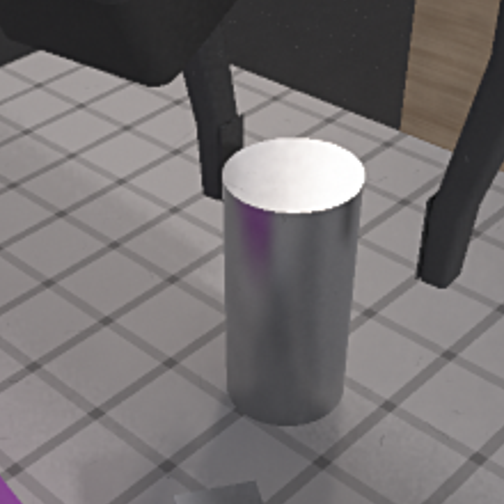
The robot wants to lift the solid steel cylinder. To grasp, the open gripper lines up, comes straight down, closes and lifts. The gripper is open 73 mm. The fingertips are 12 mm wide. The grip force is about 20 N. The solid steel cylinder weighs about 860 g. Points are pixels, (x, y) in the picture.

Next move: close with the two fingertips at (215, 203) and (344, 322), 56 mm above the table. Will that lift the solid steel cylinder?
Yes
